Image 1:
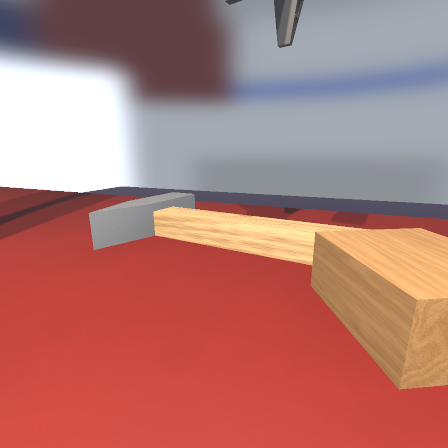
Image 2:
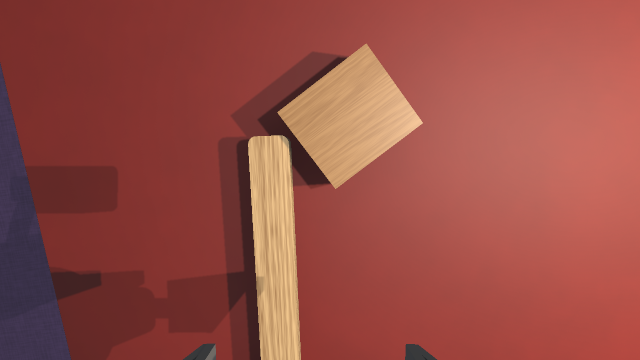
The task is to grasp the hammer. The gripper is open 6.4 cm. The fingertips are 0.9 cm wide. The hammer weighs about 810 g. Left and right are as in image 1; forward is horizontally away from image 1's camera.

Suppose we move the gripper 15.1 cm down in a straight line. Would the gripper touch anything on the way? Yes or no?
Yes
